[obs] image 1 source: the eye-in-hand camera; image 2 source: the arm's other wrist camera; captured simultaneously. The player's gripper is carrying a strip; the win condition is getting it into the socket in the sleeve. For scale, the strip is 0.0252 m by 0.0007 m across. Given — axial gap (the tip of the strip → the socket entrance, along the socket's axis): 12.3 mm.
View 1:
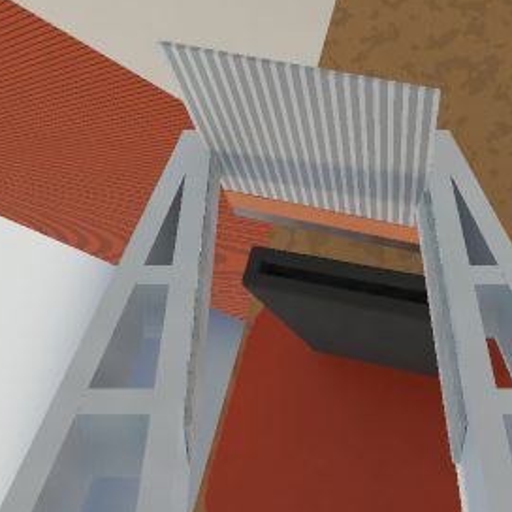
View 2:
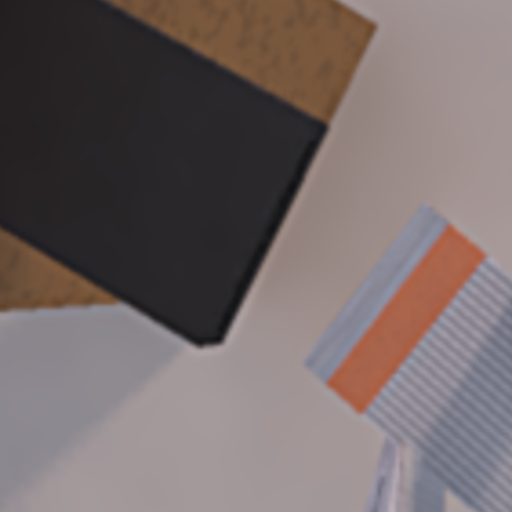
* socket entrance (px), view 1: (344, 282)
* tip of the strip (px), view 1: (327, 231)
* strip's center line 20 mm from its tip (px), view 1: (316, 178)
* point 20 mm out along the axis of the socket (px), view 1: (309, 236)
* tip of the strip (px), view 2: (362, 284)
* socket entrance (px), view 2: (266, 237)
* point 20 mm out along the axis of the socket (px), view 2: (406, 319)
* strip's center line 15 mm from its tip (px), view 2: (454, 363)
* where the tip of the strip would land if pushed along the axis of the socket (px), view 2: (278, 235)
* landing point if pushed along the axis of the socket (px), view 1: (347, 260)

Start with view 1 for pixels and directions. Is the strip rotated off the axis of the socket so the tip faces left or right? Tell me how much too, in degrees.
10° left

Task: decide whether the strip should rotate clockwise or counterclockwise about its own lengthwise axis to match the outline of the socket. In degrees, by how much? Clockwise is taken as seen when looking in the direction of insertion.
1° clockwise

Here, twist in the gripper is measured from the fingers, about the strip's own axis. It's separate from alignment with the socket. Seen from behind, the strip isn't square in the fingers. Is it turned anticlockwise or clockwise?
clockwise

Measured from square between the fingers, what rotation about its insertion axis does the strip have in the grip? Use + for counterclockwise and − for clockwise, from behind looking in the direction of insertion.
-14°

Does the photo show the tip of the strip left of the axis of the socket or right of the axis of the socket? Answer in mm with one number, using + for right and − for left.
0.5

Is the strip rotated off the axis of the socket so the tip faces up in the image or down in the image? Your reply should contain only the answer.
up

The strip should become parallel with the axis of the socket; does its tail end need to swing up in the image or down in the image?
up

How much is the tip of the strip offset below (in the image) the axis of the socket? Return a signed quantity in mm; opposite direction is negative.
-3.3

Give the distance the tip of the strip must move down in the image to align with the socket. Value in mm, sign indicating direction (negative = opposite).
3.3
